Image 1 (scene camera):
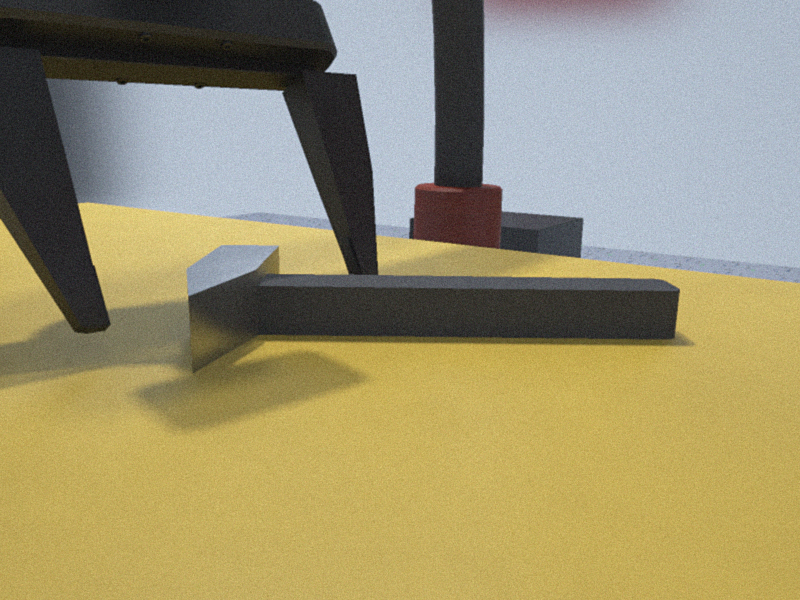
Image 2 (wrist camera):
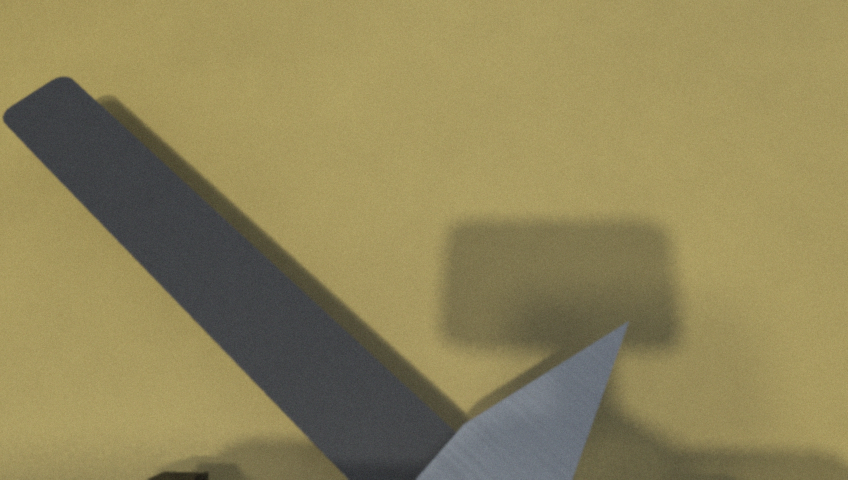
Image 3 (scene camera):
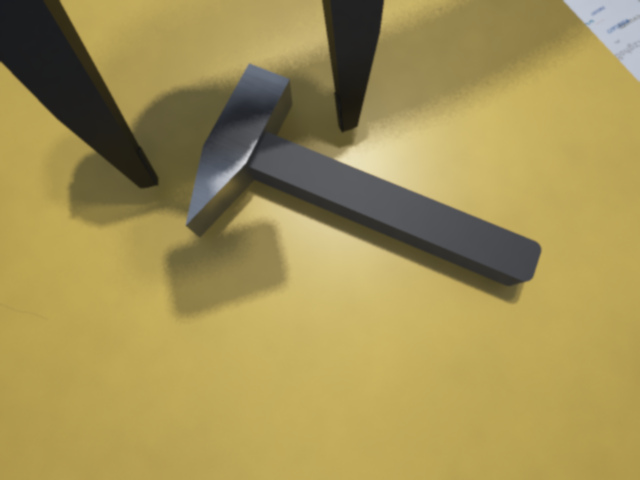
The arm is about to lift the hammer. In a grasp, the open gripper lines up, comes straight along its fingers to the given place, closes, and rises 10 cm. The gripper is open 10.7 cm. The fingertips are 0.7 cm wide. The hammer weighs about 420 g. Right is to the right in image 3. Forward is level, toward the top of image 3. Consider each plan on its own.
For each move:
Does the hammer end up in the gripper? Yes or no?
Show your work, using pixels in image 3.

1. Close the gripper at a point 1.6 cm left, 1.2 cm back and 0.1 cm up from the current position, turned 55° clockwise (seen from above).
Open fingertips: [151, 121] and [295, 230]
Their height above the table: 1.0 cm
Way in: clear.
The fingers overlap it by 1.9 cm from their tips.
Width at the pads: 2.5 cm
Once gripped, the pads press on it about 10° from head-on.
Weight: about 420 g
Center of mass: [255, 147]
The pads can hold that.
Answer: Yes

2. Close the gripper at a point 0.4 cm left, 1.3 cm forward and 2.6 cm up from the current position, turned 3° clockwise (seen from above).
Open fingertips: [132, 132] and [336, 87]
Their height above the table: 3.5 cm
Way in: clear.
Between the pads: nothing. They close 1.0 cm short of it.
Answer: No
